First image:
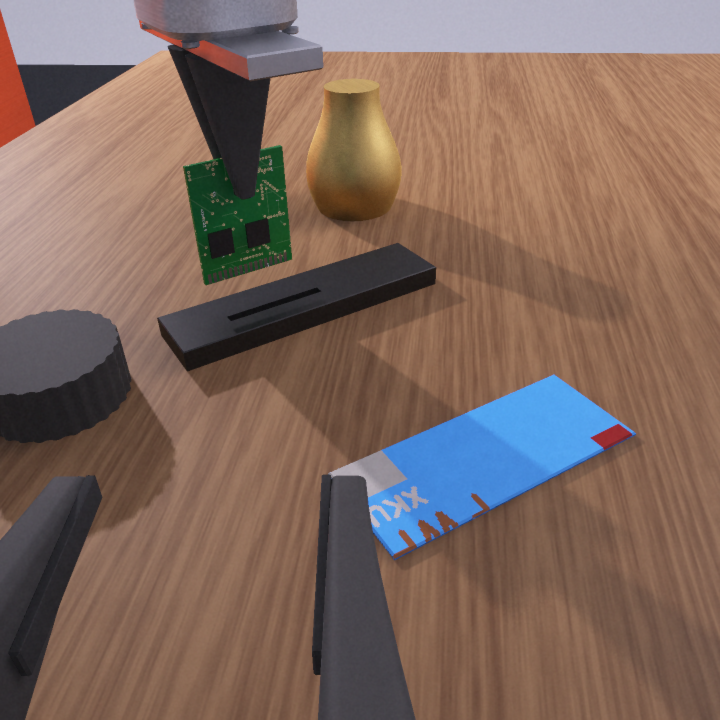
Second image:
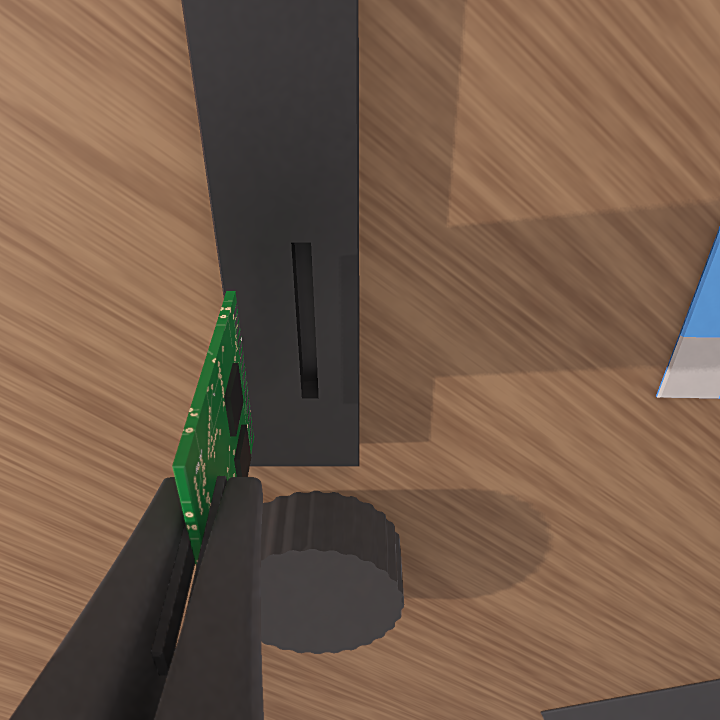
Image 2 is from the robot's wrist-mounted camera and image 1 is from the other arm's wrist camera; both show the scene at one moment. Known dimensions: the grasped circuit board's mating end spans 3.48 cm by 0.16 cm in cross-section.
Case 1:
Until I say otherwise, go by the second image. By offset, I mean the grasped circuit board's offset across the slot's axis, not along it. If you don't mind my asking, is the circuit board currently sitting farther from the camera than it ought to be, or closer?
farther

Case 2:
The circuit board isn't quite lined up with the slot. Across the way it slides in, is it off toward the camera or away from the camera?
away

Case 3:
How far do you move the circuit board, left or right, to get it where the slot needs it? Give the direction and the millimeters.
10.9 mm right

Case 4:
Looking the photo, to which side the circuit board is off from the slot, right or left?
Left
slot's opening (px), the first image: [275, 303]
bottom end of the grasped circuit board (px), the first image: [249, 271]
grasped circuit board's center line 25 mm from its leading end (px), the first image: [240, 207]
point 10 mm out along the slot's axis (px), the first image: [272, 279]
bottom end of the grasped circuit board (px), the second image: [241, 369]
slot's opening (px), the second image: [306, 326]
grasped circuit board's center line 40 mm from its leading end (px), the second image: [202, 537]
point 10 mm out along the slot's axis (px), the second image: [302, 356]
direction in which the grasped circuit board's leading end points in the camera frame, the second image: [0.00, -0.60, 0.80]
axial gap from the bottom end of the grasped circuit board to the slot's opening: 9.0 mm
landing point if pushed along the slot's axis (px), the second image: [247, 342]
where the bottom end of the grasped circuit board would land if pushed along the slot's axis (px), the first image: [252, 292]

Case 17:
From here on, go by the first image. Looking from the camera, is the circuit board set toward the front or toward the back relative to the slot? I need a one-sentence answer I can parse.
It is set toward the back.

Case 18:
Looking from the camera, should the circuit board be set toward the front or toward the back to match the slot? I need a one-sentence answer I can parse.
It should be set toward the front.
